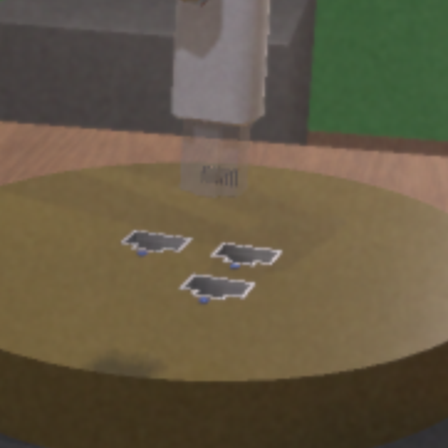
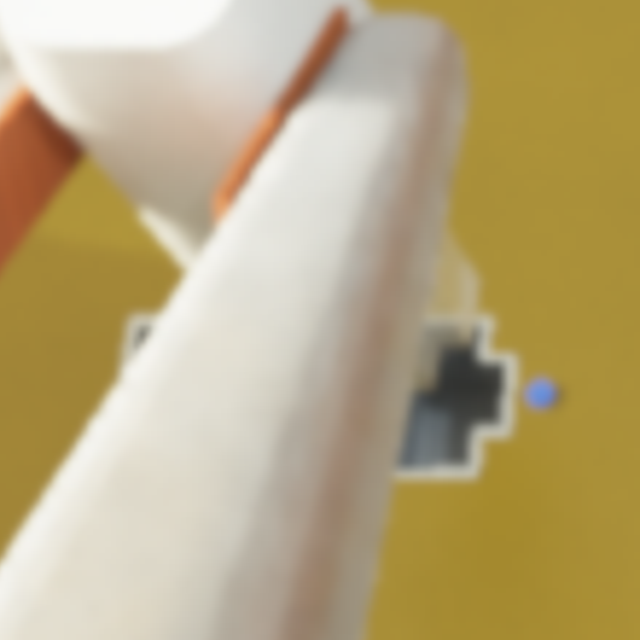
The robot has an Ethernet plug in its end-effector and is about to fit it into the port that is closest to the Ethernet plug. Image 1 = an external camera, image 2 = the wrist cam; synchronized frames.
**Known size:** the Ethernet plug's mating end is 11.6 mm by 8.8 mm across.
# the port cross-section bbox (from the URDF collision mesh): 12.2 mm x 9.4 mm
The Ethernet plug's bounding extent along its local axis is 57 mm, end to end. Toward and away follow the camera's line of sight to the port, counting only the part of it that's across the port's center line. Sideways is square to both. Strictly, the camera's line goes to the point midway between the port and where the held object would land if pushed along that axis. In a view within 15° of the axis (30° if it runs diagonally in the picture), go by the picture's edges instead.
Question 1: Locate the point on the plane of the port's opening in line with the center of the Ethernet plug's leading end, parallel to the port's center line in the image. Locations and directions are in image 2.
(446, 409)

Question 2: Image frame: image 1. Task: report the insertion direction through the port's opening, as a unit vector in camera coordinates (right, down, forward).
[-0.06, 0.95, 0.31]

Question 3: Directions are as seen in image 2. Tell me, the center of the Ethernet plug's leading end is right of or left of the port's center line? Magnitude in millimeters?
right, 0.6 mm

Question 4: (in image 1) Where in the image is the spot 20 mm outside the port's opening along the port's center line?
(221, 191)

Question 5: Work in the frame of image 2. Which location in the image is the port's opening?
(430, 395)

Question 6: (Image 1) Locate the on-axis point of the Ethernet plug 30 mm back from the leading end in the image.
(221, 40)

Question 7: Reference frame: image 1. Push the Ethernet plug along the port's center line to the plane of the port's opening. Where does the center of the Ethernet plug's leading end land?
(210, 287)

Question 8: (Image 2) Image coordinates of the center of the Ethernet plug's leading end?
(398, 314)

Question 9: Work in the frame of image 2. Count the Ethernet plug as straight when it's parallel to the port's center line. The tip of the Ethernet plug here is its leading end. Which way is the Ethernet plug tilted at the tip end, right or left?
Right

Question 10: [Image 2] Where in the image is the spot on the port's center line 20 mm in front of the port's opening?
(382, 302)

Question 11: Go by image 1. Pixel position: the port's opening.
(217, 285)

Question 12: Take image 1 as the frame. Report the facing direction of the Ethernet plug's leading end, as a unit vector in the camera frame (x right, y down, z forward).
[-0.07, 0.97, 0.24]

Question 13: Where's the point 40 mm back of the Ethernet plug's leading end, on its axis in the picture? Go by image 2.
(225, 63)

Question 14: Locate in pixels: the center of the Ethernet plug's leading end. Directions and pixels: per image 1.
(213, 190)
